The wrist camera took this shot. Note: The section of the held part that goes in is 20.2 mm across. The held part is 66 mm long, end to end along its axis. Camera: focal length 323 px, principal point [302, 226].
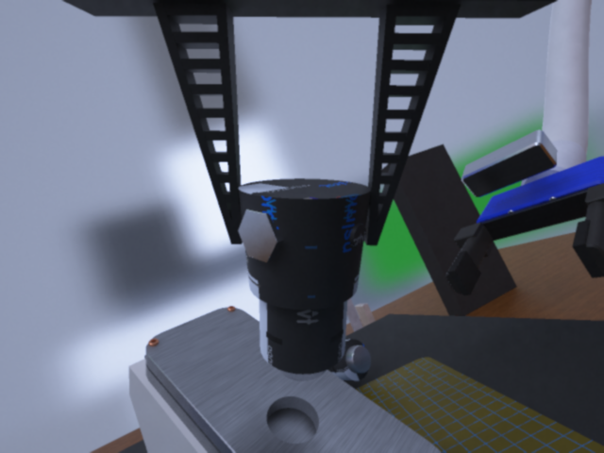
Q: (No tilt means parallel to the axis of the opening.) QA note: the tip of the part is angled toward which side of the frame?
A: Right
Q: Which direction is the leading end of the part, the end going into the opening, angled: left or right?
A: right
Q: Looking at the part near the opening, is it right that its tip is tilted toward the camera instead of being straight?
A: Yes
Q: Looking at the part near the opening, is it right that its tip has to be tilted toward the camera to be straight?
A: No
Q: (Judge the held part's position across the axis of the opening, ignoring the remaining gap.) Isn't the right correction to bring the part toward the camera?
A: Yes
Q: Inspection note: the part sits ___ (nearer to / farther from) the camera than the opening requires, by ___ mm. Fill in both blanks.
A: Farther from, 3.3 mm
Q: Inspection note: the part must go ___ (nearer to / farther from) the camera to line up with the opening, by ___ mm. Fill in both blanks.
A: Nearer to, 3.3 mm
